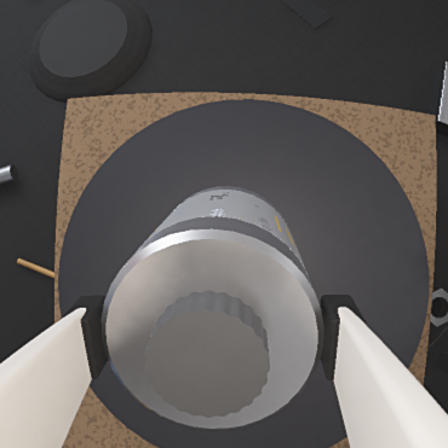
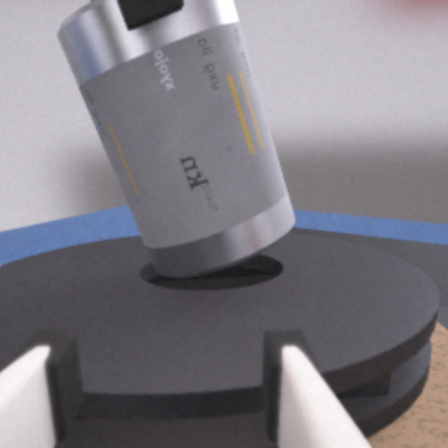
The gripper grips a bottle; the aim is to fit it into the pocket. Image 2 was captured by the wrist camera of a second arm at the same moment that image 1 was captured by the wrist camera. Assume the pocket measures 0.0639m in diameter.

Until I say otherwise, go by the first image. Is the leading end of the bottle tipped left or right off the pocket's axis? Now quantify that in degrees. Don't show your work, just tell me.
Right, 1°
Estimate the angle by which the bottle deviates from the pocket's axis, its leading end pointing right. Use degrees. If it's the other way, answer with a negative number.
1
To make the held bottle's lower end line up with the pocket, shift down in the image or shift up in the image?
Down
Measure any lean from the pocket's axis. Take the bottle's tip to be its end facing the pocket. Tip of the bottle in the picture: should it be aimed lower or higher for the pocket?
lower
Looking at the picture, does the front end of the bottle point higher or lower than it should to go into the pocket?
higher
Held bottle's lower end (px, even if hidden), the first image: [226, 251]
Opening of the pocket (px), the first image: [210, 262]
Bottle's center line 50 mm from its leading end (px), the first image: [219, 288]
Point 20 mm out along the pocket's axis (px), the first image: [207, 262]
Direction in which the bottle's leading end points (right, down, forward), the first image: [0.00, -0.43, 0.90]
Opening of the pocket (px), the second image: [211, 268]
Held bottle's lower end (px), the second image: [225, 247]
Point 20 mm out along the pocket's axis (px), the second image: [209, 222]
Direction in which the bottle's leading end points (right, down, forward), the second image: [0.34, 0.83, 0.44]
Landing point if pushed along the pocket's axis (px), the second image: [226, 272]
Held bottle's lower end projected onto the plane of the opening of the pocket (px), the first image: [227, 251]
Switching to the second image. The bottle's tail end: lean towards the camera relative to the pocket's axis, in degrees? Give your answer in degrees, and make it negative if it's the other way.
2
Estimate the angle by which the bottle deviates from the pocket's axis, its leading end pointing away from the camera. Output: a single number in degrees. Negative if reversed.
2
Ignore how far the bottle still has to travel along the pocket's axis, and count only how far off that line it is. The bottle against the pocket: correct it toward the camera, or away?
away
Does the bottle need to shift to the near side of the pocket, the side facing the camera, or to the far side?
far
